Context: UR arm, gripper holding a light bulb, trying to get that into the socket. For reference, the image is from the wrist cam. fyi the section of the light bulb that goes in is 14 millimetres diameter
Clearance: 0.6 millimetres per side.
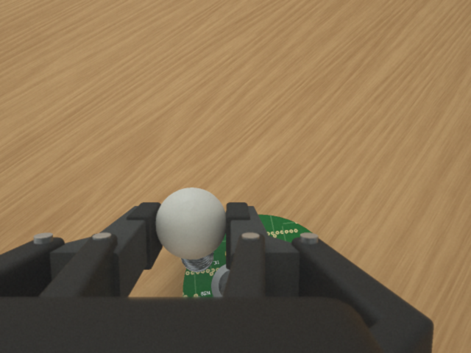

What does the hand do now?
Shift the light bulb 16 mm right and 8 mm towards the camera. Then slide it straight in.

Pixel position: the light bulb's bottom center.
(197, 257)

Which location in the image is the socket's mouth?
(235, 285)

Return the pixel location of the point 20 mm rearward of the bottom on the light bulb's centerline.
(193, 235)

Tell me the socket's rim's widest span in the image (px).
34

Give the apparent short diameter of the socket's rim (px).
33

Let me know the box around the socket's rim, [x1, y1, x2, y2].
[218, 269, 252, 302]

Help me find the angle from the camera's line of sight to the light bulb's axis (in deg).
24.1

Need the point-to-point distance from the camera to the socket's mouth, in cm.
17.4 cm

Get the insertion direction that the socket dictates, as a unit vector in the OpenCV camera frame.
[0.00, 0.59, 0.80]

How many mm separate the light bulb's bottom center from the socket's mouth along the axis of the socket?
17 mm

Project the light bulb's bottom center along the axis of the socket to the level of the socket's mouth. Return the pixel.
(200, 271)

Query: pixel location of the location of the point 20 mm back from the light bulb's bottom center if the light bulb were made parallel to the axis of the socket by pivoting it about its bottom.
(194, 235)
